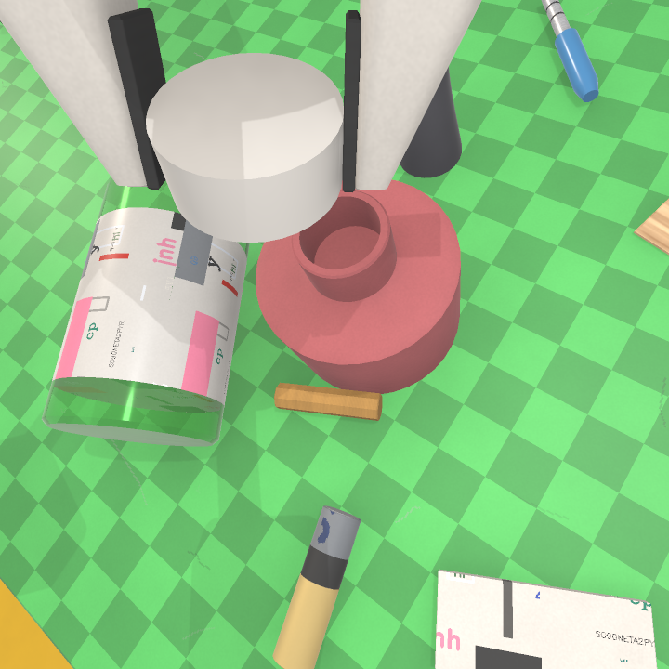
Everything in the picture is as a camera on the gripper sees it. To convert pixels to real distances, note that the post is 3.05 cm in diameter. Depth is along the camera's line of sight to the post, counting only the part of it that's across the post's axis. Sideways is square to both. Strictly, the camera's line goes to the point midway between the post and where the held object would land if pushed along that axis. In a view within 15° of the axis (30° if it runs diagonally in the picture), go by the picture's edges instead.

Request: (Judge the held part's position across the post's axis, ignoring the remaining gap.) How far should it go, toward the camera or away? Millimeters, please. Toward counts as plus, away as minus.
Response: -10.2 mm

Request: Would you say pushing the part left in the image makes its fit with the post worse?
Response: Yes

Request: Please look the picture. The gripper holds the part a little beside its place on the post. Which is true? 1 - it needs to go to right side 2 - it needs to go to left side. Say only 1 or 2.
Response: 1

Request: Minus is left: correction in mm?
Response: 11.8 mm

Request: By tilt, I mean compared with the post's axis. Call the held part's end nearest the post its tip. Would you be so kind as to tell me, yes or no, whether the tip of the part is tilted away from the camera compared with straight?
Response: No

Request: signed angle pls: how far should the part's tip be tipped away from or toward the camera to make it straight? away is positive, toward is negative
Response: +3°

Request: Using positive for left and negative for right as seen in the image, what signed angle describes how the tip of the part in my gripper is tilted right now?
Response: 16°

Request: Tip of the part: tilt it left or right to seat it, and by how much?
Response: Right by 16°
